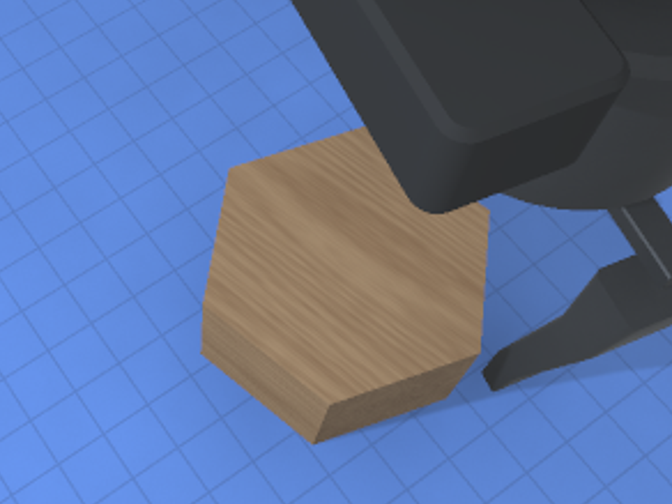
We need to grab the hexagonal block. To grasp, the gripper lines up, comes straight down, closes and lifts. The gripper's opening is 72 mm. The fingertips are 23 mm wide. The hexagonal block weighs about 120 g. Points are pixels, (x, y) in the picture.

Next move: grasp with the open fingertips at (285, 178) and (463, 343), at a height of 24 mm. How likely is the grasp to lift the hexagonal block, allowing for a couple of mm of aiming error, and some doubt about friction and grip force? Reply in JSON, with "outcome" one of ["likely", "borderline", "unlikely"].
{"outcome": "unlikely"}
